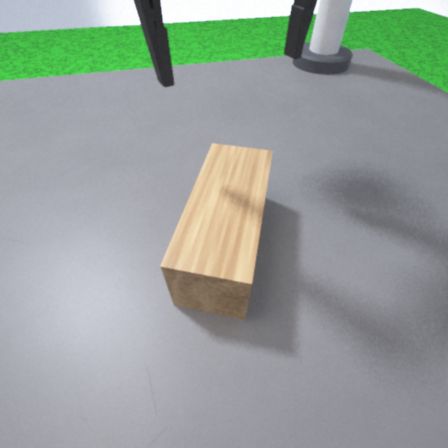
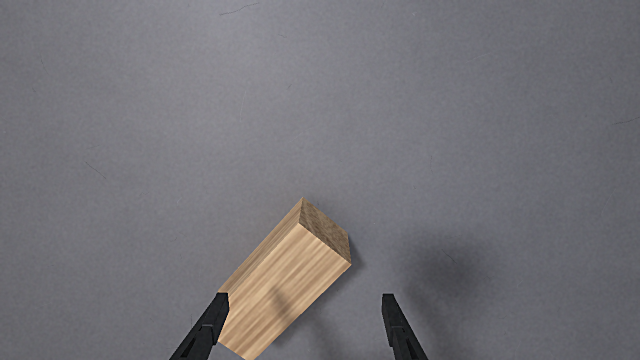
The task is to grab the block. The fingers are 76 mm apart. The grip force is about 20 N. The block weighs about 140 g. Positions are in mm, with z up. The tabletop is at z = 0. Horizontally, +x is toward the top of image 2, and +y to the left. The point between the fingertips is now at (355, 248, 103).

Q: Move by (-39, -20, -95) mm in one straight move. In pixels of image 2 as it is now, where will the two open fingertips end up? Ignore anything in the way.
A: (289, 267) and (387, 267)

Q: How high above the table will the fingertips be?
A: 8 mm

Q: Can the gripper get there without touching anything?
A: No.

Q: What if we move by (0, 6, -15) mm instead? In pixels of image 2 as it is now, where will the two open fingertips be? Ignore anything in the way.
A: (225, 283) and (366, 284)

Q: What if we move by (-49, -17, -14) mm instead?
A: (272, 358) and (403, 359)

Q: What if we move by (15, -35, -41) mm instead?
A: (303, 237) and (432, 237)

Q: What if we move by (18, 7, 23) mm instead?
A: (194, 298) and (375, 299)
